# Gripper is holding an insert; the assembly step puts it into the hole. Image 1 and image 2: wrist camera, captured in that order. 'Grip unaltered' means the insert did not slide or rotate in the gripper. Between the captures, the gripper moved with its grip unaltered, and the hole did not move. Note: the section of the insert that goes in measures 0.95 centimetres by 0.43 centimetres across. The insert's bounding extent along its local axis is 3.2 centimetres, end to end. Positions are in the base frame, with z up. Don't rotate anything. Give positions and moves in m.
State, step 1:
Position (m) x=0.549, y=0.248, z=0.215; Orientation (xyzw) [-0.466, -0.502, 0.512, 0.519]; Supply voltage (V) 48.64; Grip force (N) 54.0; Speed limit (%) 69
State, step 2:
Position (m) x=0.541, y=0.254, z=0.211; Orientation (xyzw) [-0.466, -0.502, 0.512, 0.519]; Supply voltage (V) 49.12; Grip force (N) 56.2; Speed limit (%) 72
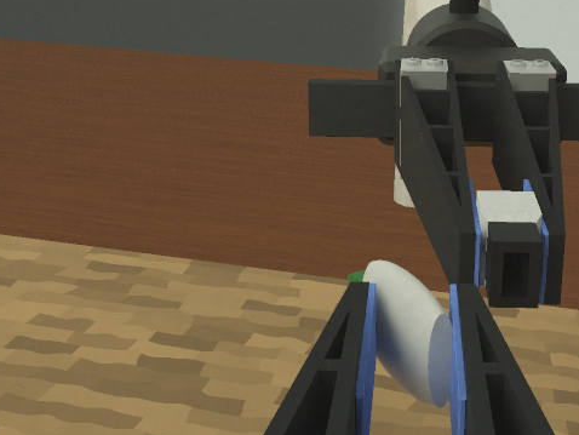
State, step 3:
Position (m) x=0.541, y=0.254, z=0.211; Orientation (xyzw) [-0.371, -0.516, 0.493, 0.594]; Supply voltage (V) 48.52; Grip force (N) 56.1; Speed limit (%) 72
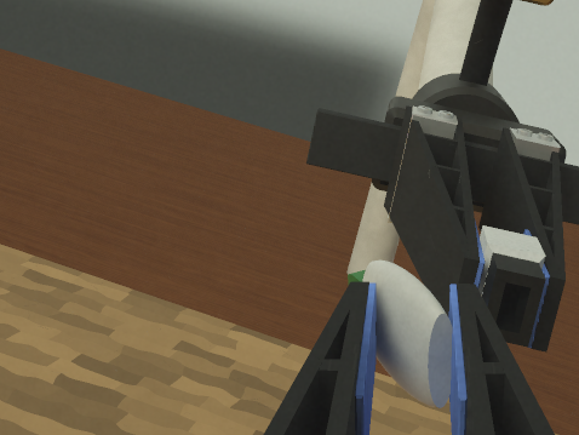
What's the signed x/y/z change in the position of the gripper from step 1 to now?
x=-0.008, y=0.006, z=-0.004
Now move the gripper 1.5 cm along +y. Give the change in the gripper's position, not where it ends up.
x=0.000, y=0.015, z=0.000
